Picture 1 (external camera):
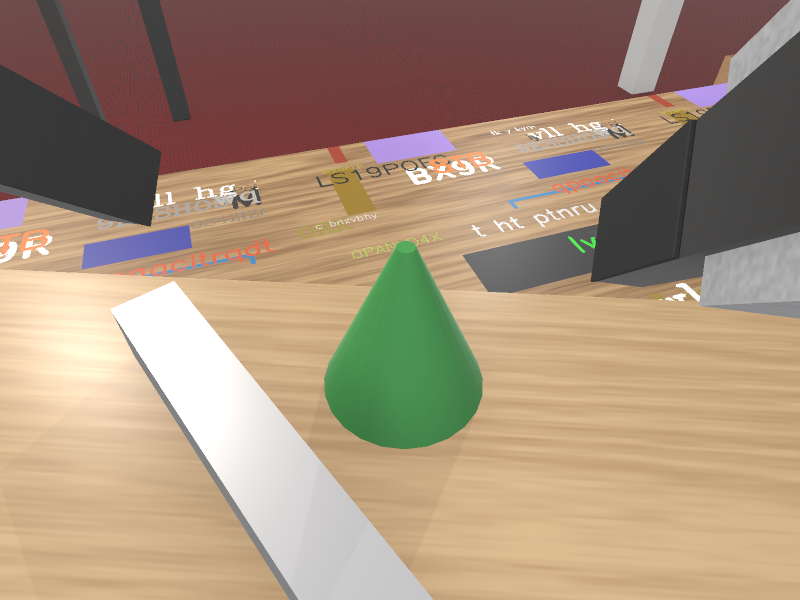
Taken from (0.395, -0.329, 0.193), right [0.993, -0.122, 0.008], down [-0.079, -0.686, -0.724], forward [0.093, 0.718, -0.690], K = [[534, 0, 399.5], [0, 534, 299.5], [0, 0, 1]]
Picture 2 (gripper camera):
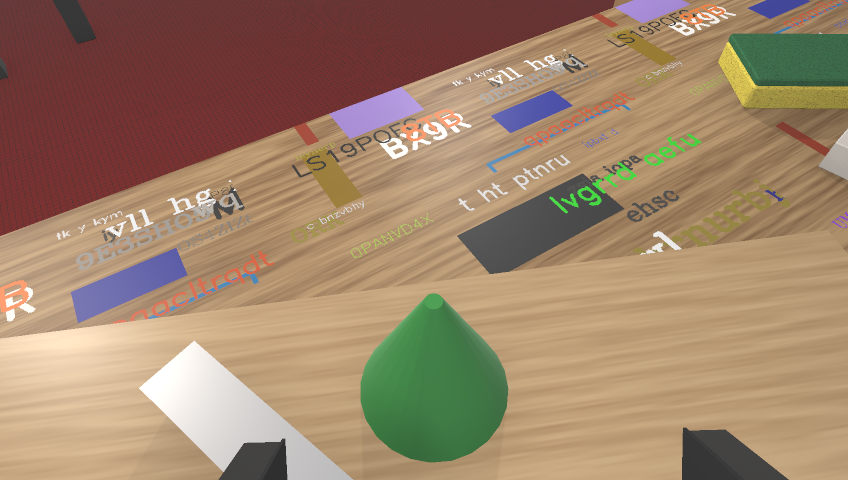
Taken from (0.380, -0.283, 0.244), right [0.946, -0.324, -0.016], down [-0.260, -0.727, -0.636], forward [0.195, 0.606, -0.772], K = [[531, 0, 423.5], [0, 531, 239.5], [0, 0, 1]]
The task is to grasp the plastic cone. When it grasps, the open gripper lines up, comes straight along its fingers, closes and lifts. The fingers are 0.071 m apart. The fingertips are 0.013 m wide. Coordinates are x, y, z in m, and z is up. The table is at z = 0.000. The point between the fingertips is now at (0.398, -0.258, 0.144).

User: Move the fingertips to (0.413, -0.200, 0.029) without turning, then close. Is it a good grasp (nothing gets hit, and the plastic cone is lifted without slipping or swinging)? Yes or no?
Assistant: No
